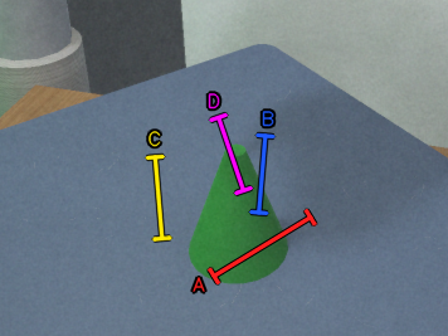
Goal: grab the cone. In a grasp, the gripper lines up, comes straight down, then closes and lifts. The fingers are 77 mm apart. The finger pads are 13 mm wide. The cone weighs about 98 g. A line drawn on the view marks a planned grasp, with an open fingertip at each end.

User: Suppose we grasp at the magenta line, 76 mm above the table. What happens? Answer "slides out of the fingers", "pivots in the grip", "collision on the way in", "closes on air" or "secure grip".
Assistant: secure grip
